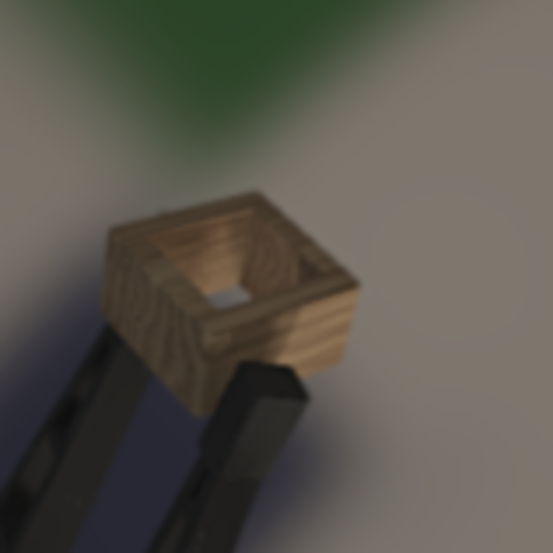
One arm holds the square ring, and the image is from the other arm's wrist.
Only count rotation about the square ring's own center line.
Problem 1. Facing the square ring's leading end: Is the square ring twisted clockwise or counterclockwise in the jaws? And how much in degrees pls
15 degrees counterclockwise
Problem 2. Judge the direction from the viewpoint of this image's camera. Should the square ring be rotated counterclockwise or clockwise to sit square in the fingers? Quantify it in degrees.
15 degrees clockwise
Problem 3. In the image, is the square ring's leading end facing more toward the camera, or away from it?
Toward
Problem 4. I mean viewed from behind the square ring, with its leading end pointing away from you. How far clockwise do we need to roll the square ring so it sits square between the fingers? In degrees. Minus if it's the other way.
-15
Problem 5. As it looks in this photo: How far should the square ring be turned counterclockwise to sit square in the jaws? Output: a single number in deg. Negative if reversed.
-15
